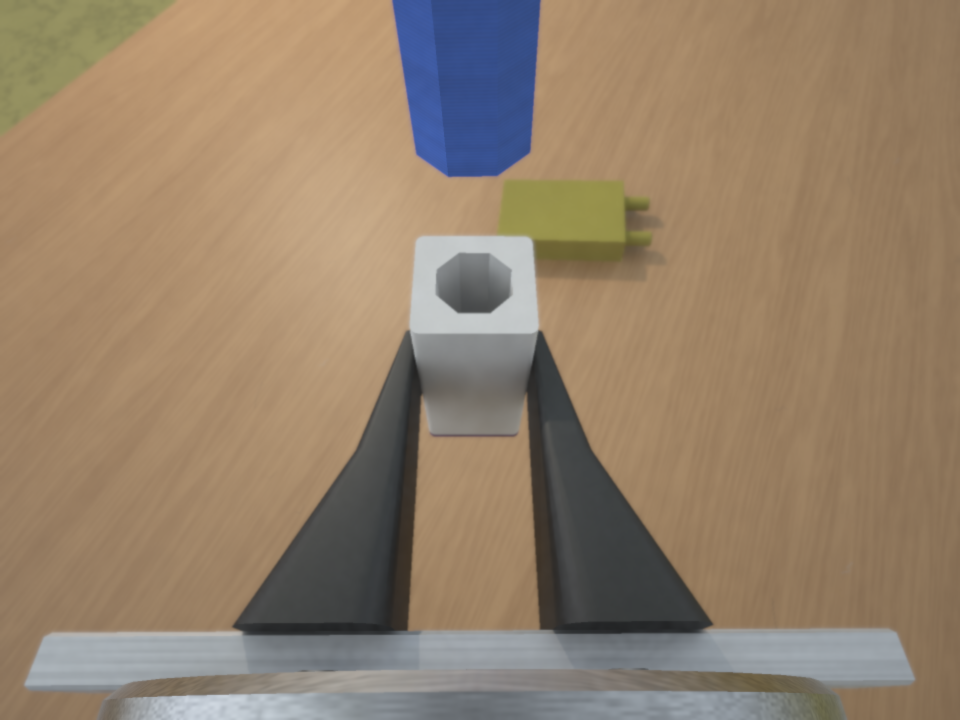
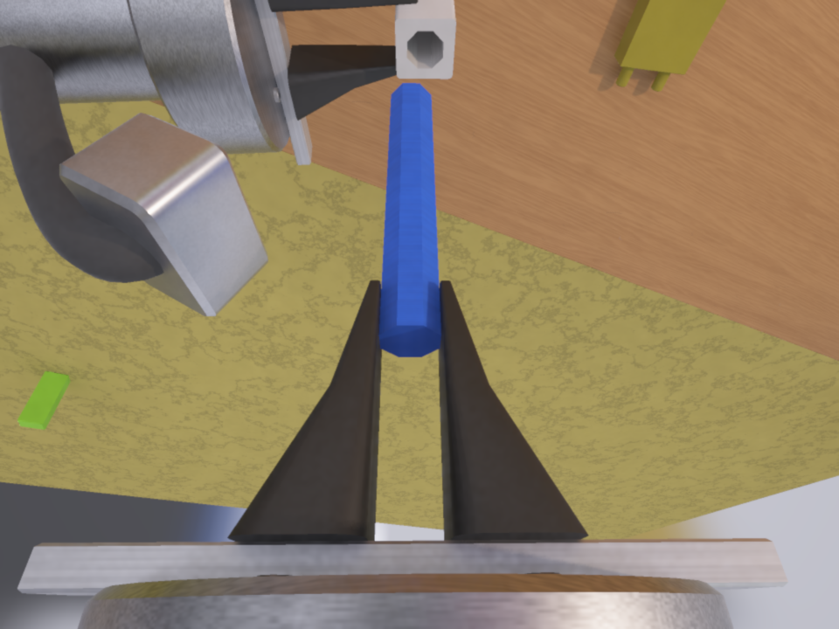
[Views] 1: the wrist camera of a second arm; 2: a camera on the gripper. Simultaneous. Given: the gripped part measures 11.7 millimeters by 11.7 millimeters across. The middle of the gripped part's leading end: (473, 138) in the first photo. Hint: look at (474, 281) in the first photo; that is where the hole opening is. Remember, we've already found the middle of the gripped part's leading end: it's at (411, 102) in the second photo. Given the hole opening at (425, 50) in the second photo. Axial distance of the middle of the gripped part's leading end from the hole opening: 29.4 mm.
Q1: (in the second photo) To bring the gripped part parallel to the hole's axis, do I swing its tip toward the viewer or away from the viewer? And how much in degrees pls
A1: Toward, 2°
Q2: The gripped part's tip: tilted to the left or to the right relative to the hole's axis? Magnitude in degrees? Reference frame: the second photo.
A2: 0°
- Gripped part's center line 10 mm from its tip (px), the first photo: (469, 39)
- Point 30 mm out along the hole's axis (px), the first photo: (474, 106)
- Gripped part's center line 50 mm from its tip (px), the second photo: (410, 221)
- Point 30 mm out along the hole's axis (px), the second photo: (426, 104)
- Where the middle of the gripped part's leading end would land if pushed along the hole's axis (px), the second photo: (411, 50)
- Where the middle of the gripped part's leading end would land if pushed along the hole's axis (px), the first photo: (473, 305)
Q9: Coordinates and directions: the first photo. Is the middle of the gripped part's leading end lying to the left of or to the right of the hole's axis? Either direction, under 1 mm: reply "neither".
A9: neither
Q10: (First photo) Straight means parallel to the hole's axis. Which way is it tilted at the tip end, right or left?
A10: right
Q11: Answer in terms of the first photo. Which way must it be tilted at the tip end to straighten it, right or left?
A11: left
